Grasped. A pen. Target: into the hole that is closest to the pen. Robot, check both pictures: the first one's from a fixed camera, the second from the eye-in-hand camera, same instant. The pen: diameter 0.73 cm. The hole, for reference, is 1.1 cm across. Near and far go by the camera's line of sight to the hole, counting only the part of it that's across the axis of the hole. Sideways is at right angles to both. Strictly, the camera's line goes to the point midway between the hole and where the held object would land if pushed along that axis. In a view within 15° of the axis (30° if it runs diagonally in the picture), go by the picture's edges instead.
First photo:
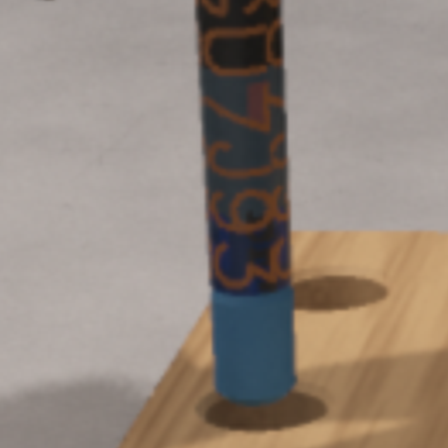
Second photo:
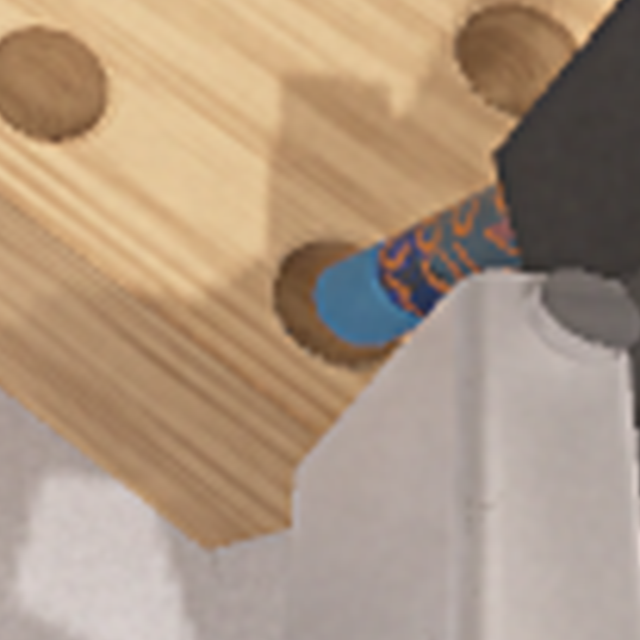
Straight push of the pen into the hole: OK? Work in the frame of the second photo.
Yes. It's lined up and straight, so guide it straight in.
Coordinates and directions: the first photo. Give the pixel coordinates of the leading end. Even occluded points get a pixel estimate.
x=256, y=394
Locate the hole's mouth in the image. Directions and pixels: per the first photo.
x=265, y=404
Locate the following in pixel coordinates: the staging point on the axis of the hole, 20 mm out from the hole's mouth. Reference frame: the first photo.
x=255, y=182
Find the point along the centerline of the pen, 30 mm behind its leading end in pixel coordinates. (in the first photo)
x=240, y=54
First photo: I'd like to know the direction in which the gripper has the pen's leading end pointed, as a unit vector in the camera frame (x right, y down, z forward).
[0.08, 0.84, 0.54]
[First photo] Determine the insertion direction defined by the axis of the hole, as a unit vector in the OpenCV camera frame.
[0.09, 0.84, 0.54]
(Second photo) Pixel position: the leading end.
x=353, y=306
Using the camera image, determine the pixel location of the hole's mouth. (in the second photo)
x=345, y=299
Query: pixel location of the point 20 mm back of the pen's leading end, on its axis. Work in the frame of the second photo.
x=497, y=240
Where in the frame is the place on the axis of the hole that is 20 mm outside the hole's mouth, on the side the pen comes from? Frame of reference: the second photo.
x=486, y=233
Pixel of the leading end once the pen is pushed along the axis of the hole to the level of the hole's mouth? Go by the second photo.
x=346, y=309
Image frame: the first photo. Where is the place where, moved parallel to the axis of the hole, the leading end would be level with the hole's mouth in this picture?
x=256, y=407
